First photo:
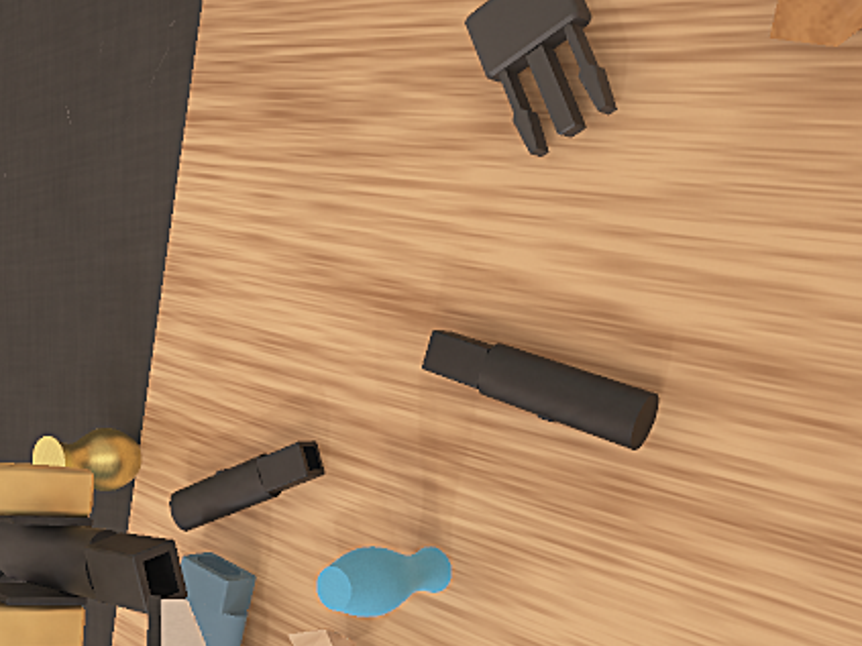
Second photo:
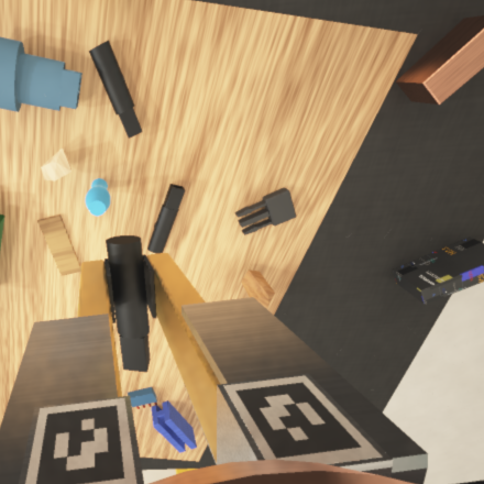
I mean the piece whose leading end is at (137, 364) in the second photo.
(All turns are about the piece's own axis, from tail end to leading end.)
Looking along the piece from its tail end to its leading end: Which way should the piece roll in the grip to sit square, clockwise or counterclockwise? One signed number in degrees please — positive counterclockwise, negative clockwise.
19
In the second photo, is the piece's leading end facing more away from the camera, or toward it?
away
